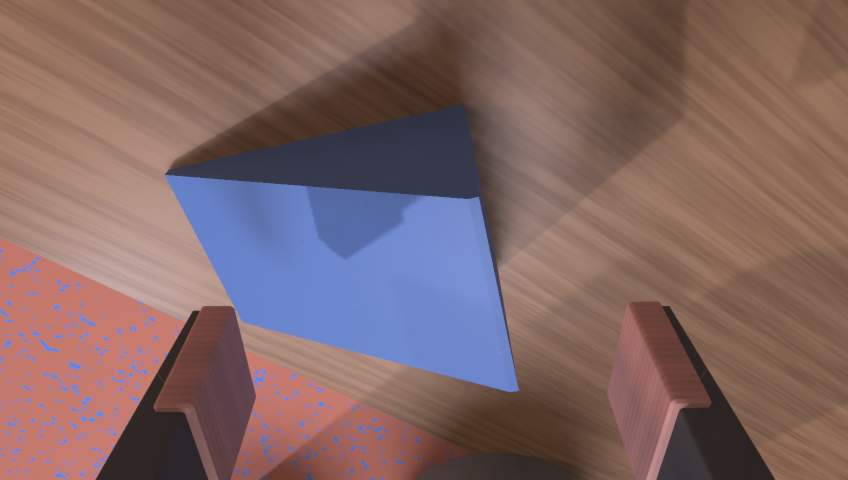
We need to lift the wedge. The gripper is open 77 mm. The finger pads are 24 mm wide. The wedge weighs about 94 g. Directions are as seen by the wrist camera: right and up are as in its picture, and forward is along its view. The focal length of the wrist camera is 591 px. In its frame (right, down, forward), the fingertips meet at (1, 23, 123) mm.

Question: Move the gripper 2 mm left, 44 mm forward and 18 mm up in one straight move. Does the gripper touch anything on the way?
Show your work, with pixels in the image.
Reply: Path of the gripper's tip: (430, 352) to (420, 260)
Height above the table: 50 mm to 4 mm
After 34 mm, a finger hits the wedge at (266, 242).
Answer: Yes
